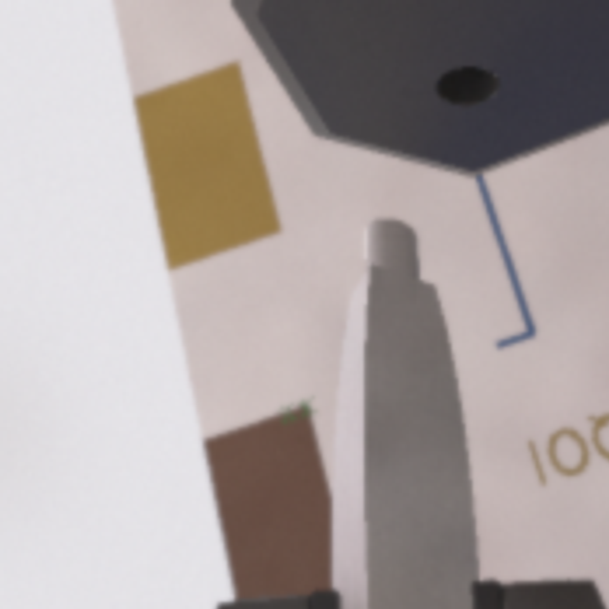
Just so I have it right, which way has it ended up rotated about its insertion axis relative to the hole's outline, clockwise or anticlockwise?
Clockwise
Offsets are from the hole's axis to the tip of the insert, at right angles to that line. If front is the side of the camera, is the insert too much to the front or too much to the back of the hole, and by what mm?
Too much to the back, 10 mm.
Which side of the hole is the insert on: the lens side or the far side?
the far side
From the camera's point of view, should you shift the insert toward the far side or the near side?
The near side
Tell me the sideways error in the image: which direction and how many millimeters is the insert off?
Left, 7 mm
